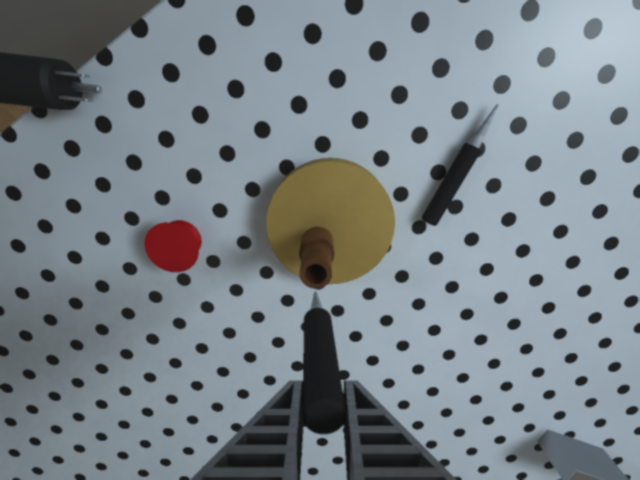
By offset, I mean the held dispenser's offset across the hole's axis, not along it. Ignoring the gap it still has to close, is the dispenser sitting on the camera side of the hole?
No
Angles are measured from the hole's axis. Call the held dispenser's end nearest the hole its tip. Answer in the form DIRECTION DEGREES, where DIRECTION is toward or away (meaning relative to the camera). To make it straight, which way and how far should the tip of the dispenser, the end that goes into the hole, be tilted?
toward 5
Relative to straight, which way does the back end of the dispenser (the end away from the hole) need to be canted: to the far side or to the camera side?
Far side
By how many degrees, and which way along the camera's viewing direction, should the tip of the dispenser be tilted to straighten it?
5° toward the camera
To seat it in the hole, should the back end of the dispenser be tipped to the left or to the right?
left
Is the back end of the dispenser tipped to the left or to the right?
right
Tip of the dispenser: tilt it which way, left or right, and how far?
3° to the right
